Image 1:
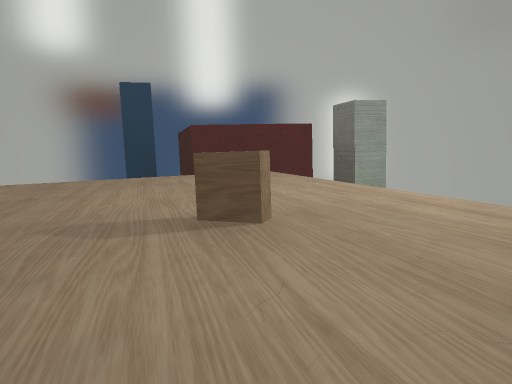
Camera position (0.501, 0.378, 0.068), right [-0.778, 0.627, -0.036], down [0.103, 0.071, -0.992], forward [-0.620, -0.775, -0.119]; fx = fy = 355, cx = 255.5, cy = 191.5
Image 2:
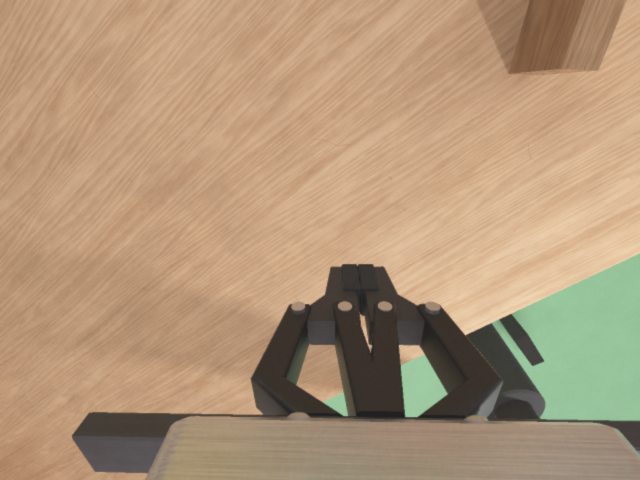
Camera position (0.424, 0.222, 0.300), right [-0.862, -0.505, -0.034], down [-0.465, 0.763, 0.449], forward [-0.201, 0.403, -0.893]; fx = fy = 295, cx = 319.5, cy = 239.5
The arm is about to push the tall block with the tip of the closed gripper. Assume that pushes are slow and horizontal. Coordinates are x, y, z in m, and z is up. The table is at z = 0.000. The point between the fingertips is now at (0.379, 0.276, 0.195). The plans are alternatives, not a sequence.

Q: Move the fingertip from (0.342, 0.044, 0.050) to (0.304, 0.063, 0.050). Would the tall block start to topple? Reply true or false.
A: false

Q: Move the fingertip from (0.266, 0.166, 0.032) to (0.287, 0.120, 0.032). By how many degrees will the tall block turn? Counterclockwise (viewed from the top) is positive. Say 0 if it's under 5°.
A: 0

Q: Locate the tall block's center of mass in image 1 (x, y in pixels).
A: (232, 185)

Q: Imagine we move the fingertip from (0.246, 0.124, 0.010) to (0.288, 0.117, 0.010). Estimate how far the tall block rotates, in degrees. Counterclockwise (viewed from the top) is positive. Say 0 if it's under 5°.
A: -23
